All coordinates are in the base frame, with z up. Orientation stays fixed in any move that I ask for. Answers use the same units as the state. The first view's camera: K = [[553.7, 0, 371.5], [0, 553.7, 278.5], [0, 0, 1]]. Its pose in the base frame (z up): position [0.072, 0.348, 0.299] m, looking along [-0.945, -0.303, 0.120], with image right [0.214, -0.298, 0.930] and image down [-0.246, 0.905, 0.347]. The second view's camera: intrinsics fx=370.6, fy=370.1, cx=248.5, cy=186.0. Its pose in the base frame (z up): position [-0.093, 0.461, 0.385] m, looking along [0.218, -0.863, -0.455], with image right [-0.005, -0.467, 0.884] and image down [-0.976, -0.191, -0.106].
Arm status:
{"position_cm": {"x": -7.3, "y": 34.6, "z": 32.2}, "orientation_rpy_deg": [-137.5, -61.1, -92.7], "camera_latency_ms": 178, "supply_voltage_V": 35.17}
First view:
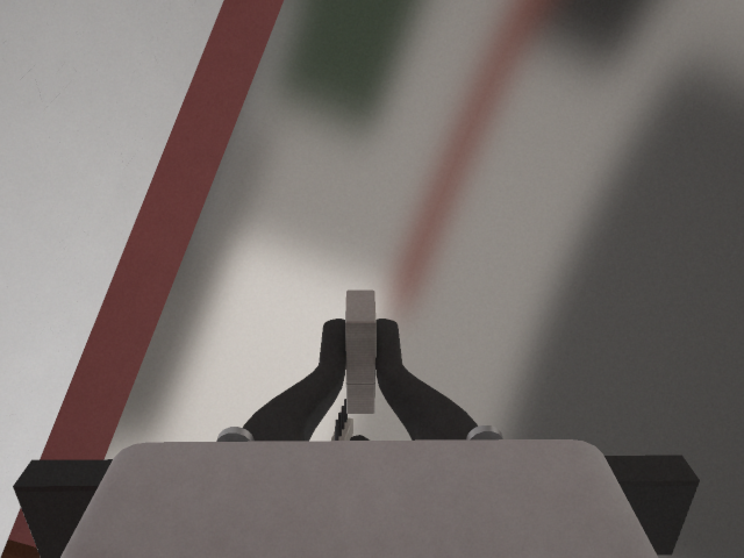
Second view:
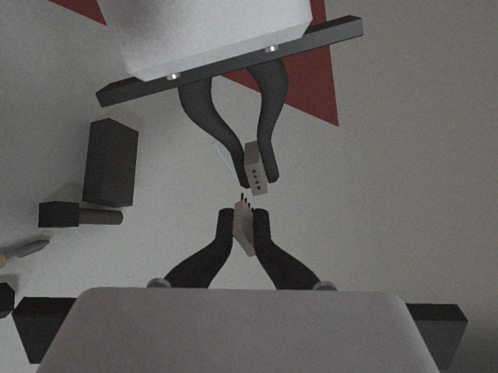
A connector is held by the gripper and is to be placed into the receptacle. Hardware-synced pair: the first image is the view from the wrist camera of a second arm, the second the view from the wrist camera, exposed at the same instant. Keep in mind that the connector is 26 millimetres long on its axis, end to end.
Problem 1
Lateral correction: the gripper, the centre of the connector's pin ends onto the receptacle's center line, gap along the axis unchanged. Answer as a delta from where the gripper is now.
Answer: {"x": 0.4, "y": 0.1, "z": 0.5}
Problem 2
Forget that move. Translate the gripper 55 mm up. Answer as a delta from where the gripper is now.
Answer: {"x": 0.0, "y": 0.0, "z": 5.5}
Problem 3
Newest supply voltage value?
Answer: 35.17 V
